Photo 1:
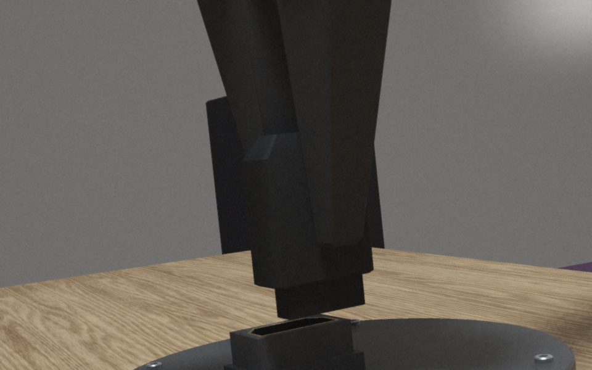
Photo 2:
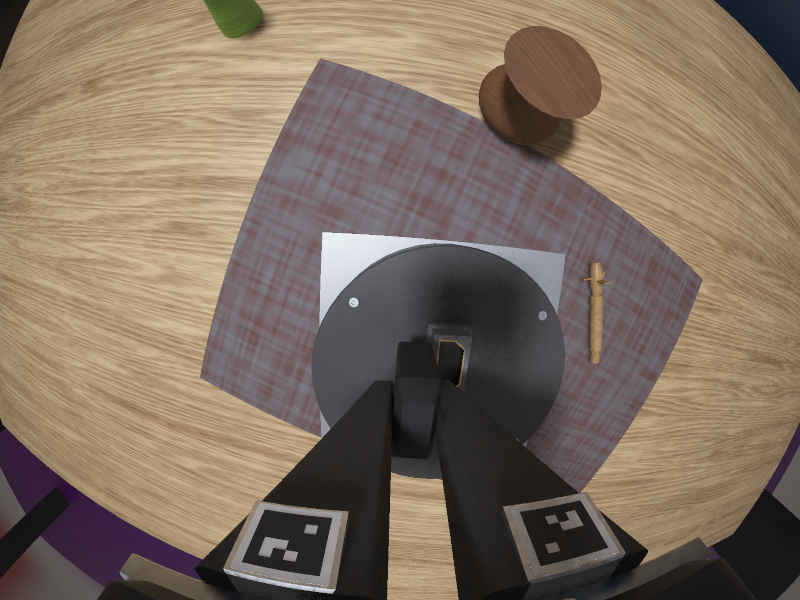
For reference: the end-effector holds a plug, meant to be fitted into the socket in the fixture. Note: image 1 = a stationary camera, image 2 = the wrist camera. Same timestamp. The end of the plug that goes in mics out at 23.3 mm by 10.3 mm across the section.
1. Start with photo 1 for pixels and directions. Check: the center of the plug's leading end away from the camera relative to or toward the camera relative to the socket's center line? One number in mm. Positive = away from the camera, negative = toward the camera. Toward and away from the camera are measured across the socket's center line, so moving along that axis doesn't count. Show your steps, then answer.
Photo 1: tip at [317, 310], socket at [289, 325]
Photo 2: tip at [411, 369], socket at [449, 367]
Let g be the gap along the axis, d the offset away from photo 1's camera, and s the offset to the right in photo 1
s ≈ 8.0 mm
In photo 1 it looks 3.2 mm out along the axis: 0.98 g + 0.18 d = 3.2
In photo 2 it looks -4.6 mm out along the axis: 0.42 g + 0.74 d + 0.53 s = -4.6
Solving: g = 6.1 mm, d = -15.4 mm
Final answer: -15.4
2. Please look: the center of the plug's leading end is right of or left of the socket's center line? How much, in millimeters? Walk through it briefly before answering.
Tip at [317, 310], socket at [289, 325]
Gap along the axis ≈ 6.1 mm
Pushed straight in, it lands at [320, 333]
Its miss has a component of 29.4 px right
Scale that way ≈ 3.68 px/mm
Offset = 29.4 / 3.68 = 8.0 mm
Final answer: right, 8.0 mm
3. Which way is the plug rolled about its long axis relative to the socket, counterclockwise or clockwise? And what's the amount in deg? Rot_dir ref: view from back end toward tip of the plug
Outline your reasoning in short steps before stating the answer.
Across its tip, its midline runs from [279, 318] to [354, 302]
Matched to the socket, that would run from [279, 318] to [354, 302]
So it's rolled about 0°
Final answer: 0°
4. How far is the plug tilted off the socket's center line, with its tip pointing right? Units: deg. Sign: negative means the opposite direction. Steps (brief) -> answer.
Tip at [317, 310]
30 mm back along its center line: [306, 197]
If it were straight, that would be at [306, 197]
The difference has a component of 0.4 px right
At about 3.82 px/mm, that's 0.4 / 3.82 = 0.1 mm
Its back end leans asin(0.1 / 30) = 0° that way
Final answer: 0
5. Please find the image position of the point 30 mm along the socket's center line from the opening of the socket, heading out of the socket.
[278, 219]
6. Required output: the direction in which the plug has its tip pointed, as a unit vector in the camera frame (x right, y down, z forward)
[0.10, 0.99, 0.05]
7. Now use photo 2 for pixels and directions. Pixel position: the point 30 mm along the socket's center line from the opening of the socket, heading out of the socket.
[461, 399]
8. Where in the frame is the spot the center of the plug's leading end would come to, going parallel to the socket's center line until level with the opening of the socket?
[411, 363]
